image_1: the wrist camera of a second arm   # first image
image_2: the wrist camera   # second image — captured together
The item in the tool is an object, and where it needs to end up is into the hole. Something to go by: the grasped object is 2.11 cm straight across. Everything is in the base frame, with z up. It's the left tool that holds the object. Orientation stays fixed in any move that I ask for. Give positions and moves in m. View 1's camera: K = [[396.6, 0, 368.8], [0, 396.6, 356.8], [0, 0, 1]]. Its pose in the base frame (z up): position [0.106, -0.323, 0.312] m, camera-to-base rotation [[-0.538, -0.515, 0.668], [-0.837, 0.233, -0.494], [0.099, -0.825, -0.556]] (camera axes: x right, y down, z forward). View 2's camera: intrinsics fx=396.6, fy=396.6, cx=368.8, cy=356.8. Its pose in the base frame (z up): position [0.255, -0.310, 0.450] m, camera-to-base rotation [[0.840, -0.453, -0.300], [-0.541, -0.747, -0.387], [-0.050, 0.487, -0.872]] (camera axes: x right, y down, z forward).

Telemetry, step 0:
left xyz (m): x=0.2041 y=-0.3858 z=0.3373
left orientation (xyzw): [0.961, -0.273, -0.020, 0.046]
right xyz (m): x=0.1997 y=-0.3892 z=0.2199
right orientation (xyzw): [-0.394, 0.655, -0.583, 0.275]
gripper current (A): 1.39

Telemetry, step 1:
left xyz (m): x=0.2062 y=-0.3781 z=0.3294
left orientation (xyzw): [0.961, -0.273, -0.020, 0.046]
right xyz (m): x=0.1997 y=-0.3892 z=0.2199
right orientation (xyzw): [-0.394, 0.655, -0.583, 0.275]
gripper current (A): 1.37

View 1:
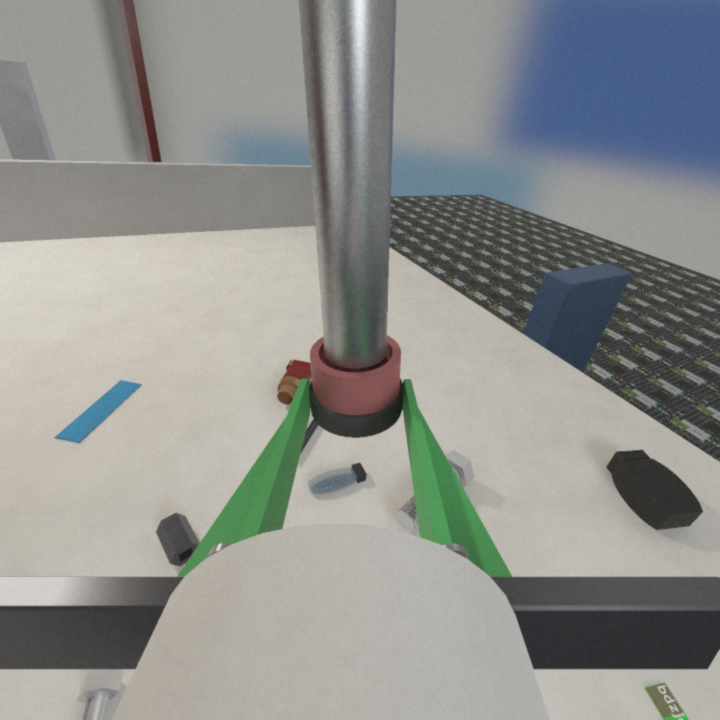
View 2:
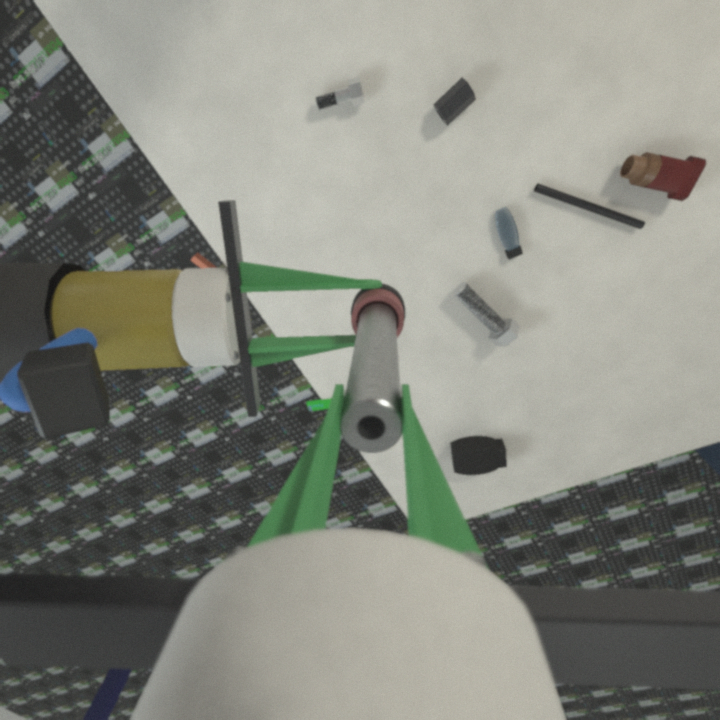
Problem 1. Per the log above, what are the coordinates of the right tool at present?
x=0.1997 y=-0.3892 z=0.2199
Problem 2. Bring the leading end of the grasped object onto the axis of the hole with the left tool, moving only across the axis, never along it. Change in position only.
x=0.0000 y=0.0000 z=0.0000
